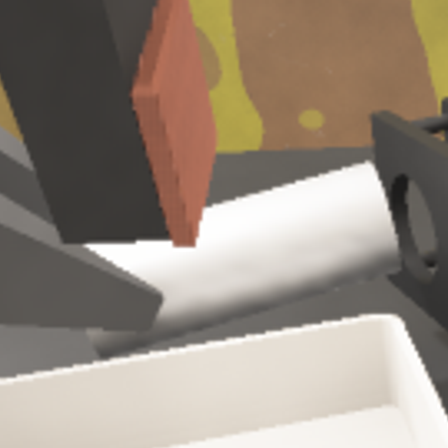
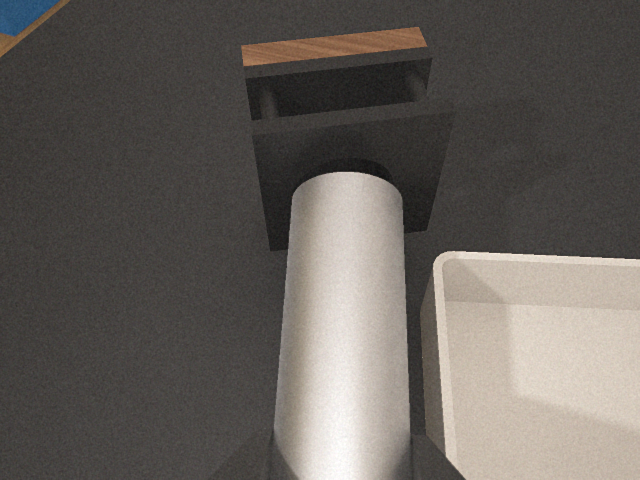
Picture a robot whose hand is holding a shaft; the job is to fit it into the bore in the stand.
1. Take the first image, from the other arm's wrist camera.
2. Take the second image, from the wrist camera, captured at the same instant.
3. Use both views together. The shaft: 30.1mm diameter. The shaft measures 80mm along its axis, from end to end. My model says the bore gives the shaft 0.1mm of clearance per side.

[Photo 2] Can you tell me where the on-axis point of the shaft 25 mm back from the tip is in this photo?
[345, 288]
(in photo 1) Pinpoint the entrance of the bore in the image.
[412, 229]
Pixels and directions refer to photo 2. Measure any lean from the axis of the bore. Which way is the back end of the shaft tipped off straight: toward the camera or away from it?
The back end is tipped away from the camera.
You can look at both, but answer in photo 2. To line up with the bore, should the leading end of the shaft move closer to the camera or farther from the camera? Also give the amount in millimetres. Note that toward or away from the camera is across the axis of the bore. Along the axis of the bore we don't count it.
5.3 mm farther
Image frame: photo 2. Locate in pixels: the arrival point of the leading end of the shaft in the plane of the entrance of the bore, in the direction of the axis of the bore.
[342, 182]
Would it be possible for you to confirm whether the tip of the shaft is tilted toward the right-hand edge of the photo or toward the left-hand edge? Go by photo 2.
It is tilted toward the right-hand edge.
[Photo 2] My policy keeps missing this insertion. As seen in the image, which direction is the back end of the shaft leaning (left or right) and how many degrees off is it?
Left, 12 degrees
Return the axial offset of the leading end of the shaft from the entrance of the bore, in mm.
7.7
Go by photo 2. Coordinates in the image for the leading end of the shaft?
[346, 203]
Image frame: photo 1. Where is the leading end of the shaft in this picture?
[384, 216]
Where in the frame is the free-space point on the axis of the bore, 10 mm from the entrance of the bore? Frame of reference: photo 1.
[378, 237]
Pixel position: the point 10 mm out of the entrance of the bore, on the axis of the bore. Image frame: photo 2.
[348, 222]
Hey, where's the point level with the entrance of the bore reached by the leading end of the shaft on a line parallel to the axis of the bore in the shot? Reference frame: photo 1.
[410, 210]
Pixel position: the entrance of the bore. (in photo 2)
[342, 195]
